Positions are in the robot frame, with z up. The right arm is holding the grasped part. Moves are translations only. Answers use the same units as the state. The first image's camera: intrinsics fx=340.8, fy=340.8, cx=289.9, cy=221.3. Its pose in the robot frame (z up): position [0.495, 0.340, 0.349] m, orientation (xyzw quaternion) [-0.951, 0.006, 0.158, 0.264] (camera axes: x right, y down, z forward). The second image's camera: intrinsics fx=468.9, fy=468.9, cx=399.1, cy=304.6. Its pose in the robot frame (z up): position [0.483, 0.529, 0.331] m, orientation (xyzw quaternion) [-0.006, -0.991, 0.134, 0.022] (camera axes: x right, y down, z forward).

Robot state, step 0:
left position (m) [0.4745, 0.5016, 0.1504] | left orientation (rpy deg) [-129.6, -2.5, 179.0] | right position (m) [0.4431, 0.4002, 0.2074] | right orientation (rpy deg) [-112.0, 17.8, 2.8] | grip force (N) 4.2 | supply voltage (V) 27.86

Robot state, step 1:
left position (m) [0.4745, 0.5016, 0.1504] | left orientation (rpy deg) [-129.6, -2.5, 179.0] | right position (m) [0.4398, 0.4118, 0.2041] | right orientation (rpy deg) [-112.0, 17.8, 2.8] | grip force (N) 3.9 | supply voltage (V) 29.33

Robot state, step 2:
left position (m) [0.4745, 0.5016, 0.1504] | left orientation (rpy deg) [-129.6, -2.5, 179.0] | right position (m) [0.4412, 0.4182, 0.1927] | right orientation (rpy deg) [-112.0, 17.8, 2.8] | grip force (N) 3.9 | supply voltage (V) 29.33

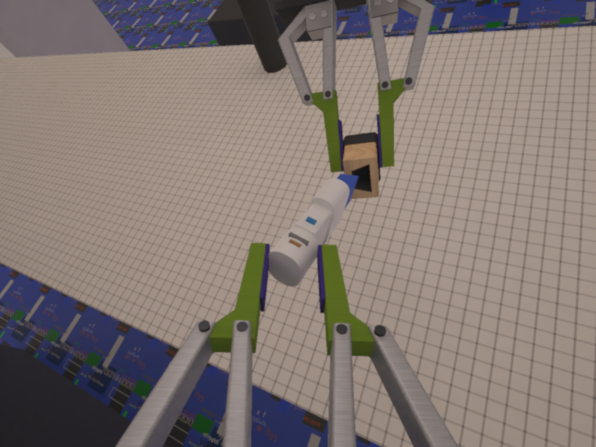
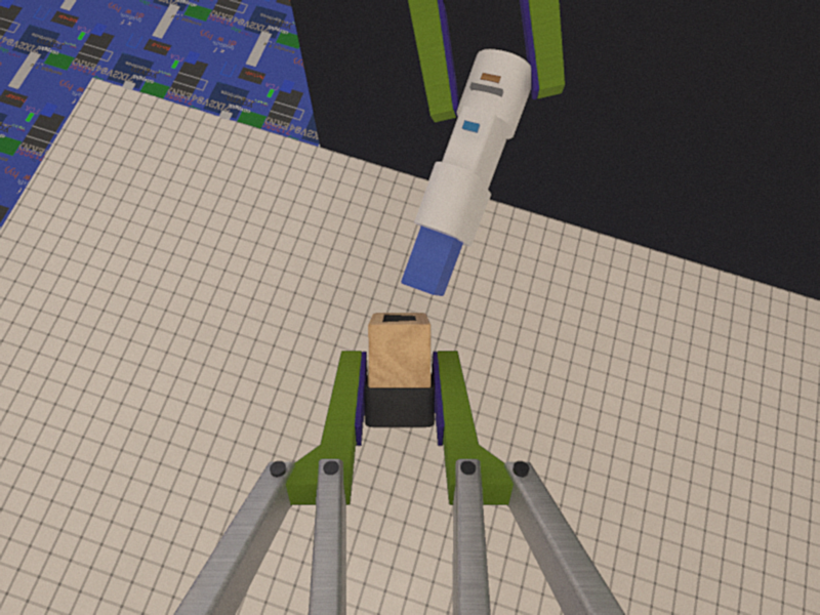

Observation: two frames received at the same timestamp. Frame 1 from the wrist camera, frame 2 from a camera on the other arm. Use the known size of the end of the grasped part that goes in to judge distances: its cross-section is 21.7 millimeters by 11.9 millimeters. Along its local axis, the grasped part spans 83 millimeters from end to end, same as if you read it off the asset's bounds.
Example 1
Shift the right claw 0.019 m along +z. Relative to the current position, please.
[0.0000, 0.0000, 0.0190]
